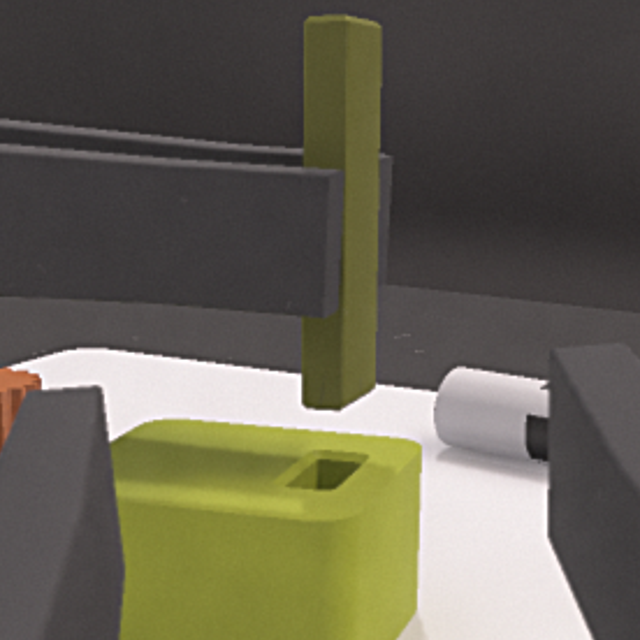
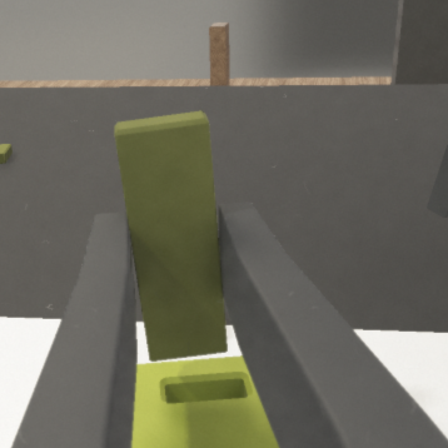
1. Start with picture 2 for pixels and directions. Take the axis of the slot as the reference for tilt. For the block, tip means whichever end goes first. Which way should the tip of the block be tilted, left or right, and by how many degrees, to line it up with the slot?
Left, 3 degrees
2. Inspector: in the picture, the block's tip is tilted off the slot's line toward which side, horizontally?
Right
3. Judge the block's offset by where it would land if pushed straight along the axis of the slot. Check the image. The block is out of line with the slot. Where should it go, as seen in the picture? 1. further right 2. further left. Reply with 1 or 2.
1
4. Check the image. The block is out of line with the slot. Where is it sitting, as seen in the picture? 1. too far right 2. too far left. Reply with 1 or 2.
2
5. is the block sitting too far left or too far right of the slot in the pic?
too far left
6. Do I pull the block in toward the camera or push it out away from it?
Pull it in toward the camera, 1.2 mm.
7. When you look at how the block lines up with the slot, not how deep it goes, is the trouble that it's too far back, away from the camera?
Yes
